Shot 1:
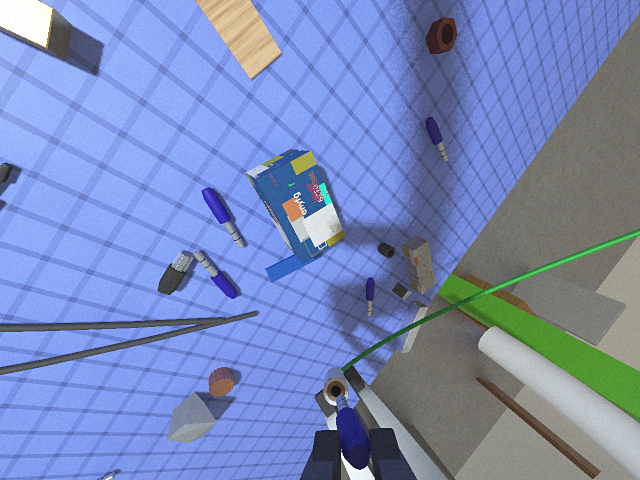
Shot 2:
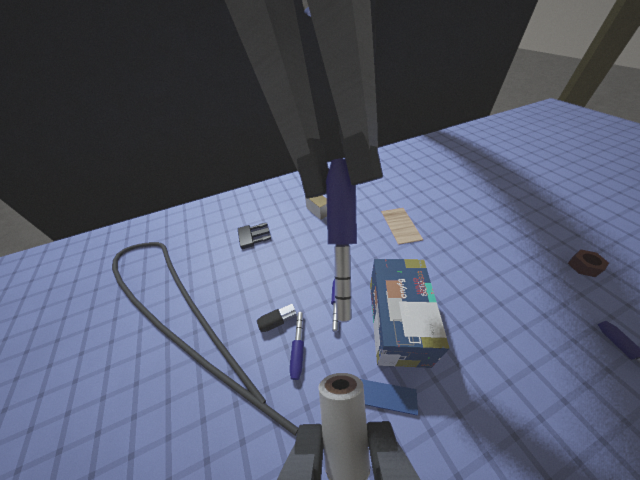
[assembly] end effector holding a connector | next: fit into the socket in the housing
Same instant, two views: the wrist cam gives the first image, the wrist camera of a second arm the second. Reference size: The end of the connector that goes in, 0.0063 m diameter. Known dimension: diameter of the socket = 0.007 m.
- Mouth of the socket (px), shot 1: (335, 391)
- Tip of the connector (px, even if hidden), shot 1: (341, 400)
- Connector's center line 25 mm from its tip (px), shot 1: (346, 416)
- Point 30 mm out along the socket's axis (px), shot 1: (336, 406)
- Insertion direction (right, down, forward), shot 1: [0.05, 0.29, 0.96]
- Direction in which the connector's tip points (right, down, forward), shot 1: [-0.02, 0.30, 0.95]
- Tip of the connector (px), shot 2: (343, 320)
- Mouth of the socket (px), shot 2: (340, 384)
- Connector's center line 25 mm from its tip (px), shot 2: (342, 256)
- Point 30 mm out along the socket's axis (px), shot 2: (334, 308)
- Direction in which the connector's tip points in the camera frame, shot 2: [0.02, 1.00, 0.04]
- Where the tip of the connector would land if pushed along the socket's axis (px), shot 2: (349, 384)
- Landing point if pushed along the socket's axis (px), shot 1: (339, 388)

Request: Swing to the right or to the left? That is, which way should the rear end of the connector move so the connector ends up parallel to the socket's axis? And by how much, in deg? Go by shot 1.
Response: 4° left

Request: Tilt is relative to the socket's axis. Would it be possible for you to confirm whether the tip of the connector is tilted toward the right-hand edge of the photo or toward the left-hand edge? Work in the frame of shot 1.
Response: It is tilted toward the left-hand edge.

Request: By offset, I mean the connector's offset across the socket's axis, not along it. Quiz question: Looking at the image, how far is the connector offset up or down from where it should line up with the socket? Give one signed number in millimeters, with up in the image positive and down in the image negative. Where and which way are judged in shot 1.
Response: +1.8 mm

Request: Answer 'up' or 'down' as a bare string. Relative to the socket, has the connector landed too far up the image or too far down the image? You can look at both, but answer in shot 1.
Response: up

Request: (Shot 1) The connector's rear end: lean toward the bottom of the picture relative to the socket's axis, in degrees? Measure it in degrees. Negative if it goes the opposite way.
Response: -1

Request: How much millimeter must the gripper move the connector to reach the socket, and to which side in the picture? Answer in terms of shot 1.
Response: 2.8 mm to the left

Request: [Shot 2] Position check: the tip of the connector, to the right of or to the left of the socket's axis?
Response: Right

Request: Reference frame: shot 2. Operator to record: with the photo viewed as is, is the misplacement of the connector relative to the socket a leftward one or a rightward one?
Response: Rightward

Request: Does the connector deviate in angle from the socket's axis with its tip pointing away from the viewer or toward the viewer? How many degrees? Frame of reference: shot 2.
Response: 2° away

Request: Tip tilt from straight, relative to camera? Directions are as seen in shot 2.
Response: 2° away from the camera.
